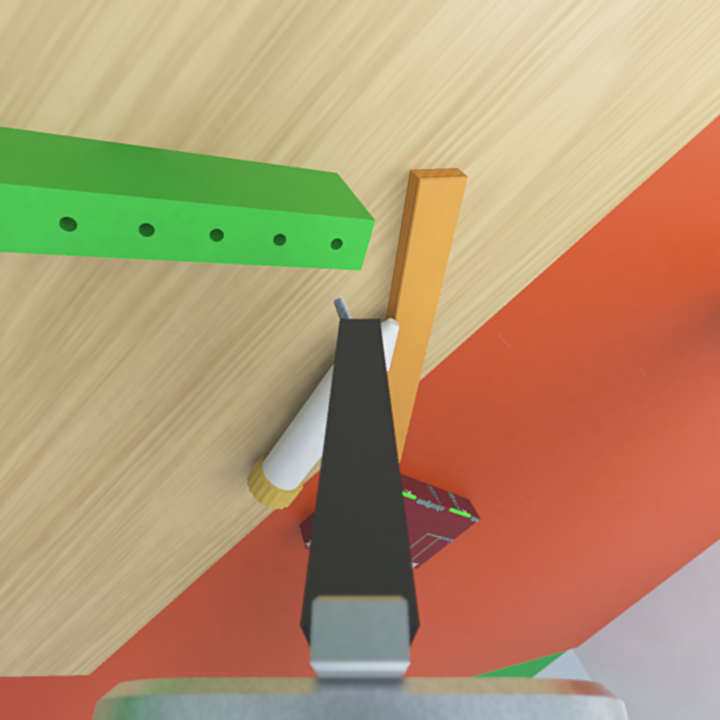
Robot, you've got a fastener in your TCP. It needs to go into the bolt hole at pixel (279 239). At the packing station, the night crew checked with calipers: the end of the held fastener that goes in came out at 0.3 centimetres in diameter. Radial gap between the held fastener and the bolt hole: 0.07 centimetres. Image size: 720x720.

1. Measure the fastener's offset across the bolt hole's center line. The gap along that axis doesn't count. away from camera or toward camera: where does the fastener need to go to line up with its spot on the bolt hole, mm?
away from camera, 1.7 mm

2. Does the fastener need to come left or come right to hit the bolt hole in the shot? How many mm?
Left, 6.9 mm

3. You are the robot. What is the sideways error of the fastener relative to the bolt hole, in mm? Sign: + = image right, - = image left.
+6.9 mm

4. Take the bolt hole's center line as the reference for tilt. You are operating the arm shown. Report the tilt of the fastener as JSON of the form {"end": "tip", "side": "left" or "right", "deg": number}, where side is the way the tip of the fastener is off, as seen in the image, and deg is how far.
{"end": "tip", "side": "right", "deg": 6}

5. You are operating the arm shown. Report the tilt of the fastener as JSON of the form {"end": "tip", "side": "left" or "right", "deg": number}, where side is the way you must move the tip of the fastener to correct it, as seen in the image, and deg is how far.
{"end": "tip", "side": "left", "deg": 6}

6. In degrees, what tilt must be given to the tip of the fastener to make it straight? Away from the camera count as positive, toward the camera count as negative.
+12°

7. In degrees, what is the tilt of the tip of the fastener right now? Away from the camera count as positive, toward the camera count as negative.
-12°

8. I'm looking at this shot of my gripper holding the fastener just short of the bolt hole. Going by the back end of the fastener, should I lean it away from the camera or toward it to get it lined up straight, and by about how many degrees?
Toward the camera, 12°
